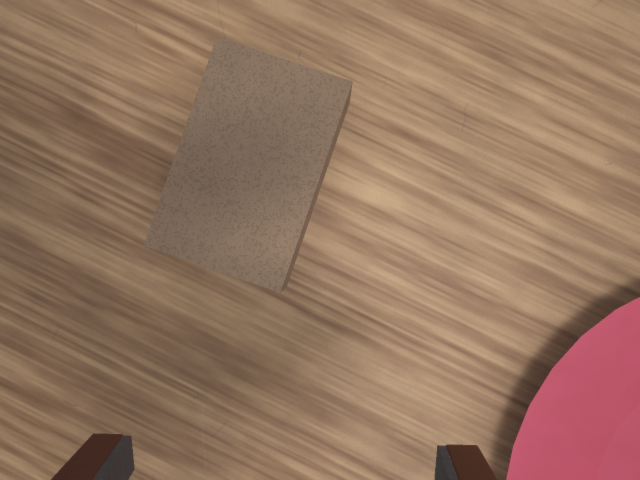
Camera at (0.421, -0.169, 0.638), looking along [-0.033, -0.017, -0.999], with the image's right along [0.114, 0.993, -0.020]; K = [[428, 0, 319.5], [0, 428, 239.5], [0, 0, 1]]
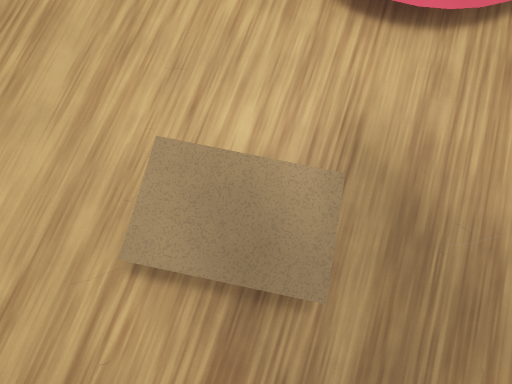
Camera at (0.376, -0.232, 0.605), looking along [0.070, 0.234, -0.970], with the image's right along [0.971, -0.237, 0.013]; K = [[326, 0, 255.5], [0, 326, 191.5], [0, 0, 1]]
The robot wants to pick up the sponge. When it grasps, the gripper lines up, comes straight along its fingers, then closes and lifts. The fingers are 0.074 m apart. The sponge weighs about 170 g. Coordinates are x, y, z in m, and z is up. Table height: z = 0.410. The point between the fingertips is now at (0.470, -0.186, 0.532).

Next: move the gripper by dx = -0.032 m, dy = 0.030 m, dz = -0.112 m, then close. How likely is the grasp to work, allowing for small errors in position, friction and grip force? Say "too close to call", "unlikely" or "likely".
unlikely
